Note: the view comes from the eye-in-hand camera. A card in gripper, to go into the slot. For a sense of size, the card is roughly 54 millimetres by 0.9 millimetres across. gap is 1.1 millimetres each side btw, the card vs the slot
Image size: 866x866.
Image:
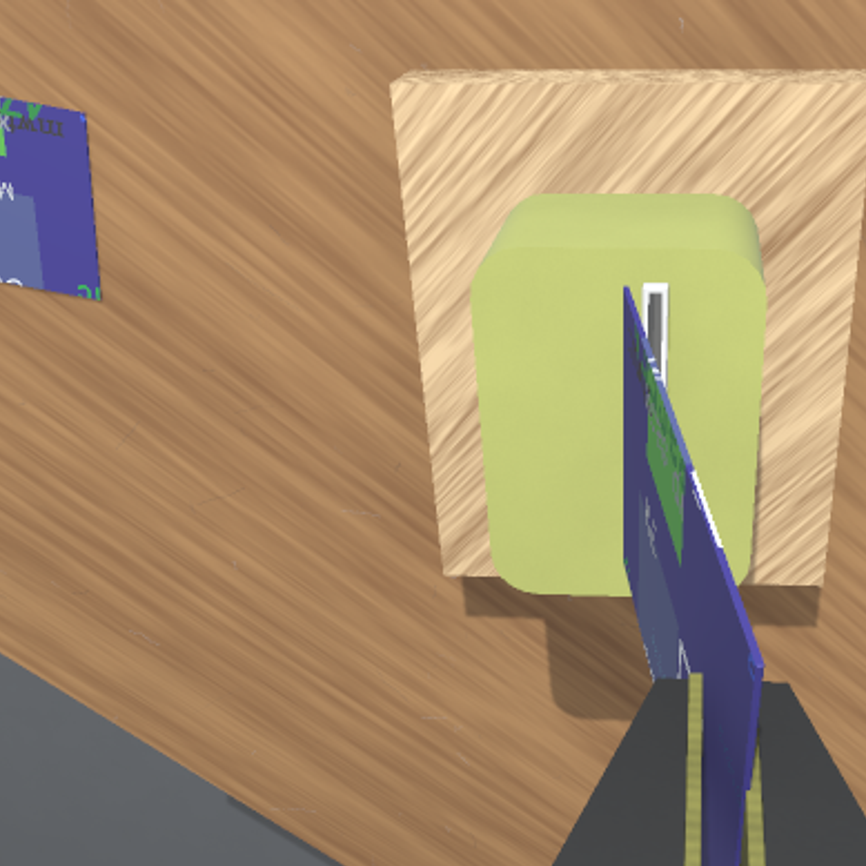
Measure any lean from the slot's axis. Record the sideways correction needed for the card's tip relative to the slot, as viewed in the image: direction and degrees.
Right, 13°
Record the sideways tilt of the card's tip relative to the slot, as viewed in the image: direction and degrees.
Left, 13°
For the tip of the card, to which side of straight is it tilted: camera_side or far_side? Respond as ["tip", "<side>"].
["tip", "camera_side"]
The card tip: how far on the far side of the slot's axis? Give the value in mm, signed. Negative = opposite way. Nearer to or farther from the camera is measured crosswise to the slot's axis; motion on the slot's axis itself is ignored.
-28
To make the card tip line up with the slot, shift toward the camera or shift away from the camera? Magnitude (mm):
Away, 28 mm
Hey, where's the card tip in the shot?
x=625, y=435
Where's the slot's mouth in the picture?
x=654, y=408
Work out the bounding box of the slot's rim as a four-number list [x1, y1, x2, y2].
[647, 292, 662, 511]
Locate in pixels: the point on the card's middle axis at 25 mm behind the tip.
x=650, y=521
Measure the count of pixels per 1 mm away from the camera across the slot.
3.9
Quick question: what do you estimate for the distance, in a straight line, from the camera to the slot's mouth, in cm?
27.5 cm
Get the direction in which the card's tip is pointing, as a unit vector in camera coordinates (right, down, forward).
[-0.14, -0.64, 0.75]
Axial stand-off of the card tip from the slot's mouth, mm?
76 mm
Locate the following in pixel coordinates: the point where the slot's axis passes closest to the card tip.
x=637, y=575
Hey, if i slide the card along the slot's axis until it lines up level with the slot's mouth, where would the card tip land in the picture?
x=646, y=293
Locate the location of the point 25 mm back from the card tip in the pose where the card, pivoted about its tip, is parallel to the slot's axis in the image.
x=615, y=504
